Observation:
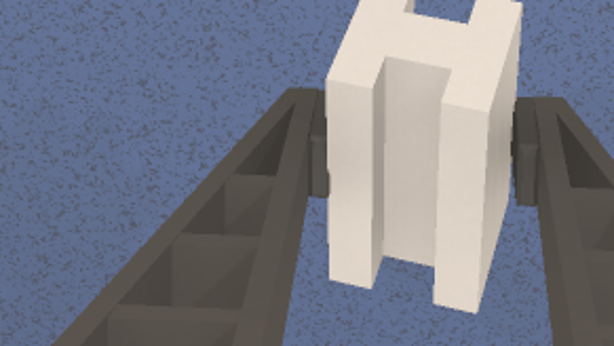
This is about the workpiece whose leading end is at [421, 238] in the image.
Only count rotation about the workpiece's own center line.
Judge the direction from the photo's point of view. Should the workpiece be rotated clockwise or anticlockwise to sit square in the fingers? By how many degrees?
13° anticlockwise
